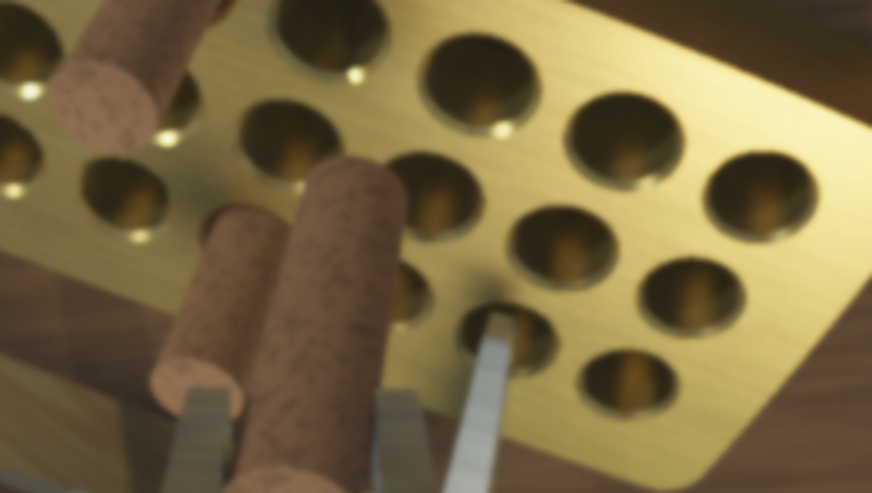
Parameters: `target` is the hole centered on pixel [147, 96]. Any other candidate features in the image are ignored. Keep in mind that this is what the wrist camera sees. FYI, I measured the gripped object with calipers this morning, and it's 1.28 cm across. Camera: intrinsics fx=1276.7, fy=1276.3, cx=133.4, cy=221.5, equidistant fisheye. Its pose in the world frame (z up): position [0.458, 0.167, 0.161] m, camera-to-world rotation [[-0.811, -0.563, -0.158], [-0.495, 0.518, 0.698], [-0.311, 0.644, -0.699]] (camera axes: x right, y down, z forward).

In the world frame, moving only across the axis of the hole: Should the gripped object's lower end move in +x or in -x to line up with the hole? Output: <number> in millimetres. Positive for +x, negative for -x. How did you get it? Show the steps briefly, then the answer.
Move right ≈ -29.5 mm, along [-0.96, -0.30, 0.00]
Move away from the camera ≈ 14.5 mm, along [-0.30, 0.96, 0.00]
x: -29.5 × -0.96 + 14.5 × -0.3 = 24.0 mm
Answer: +24.0
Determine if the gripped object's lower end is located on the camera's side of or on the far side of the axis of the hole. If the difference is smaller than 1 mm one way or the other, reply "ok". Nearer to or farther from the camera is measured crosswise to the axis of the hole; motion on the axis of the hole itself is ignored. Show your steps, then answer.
Tip at (354, 200), hole at (147, 96)
Gap along the axis ≈ 20.3 mm
Pushed straight in, it lands at (382, 102)
Its miss has a component of 84.5 px towards the camera
Scale that way ≈ 5.84 px/mm
Offset = 84.5 / 5.84 = 14.5 mm
Answer: Camera's side
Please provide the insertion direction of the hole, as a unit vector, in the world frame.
[0.00, 0.00, -1.00]
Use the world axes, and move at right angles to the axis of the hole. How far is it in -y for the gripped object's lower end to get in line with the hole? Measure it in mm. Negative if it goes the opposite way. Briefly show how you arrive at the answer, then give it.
Move right ≈ -29.5 mm, along [-0.96, -0.30, 0.00]
Move away from the camera ≈ 14.5 mm, along [-0.30, 0.96, 0.00]
y: -29.5 × -0.3 + 14.5 × 0.96 = 22.8 mm
Answer: -22.8
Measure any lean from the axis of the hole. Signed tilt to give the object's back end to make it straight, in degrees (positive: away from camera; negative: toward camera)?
+6°
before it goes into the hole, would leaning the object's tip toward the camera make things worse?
no
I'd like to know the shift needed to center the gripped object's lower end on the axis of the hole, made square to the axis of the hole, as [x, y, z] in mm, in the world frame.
[23.9, 22.5, 0.0]
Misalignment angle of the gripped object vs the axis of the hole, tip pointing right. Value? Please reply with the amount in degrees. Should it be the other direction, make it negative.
-2
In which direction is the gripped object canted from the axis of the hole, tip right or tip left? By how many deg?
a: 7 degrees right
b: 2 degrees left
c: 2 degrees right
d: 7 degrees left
b
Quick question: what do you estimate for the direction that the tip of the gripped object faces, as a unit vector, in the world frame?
[0.00, 0.12, -0.99]
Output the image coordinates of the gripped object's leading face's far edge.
(335, 239)
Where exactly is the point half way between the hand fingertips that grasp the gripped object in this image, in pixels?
(302, 409)
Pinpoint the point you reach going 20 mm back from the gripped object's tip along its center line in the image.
(333, 307)
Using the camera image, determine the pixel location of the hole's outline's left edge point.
(99, 76)
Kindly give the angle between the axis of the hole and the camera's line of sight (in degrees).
40
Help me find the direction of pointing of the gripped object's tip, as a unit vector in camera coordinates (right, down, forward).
[0.25, -0.58, 0.78]
